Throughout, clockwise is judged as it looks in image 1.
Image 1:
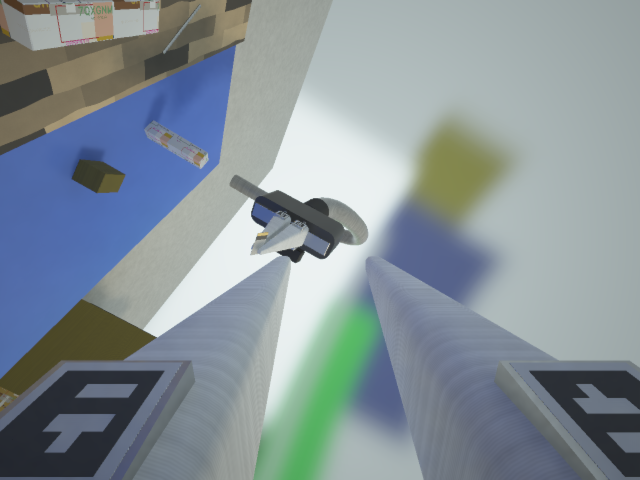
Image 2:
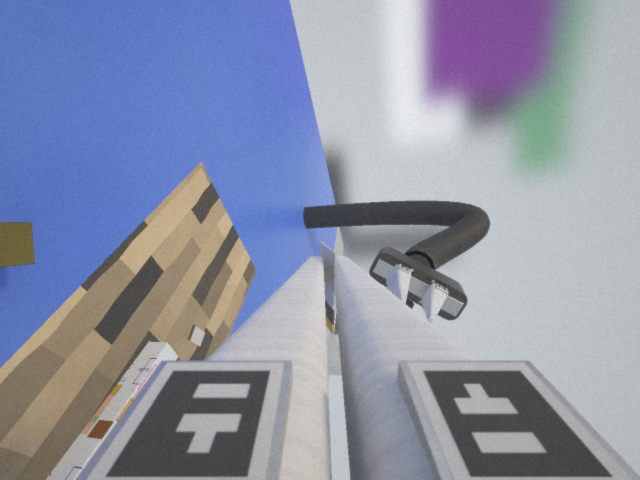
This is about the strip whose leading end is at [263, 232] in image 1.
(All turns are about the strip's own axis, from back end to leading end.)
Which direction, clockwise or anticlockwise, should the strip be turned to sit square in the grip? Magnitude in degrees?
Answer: Anticlockwise, 17°
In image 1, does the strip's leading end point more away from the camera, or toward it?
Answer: Toward
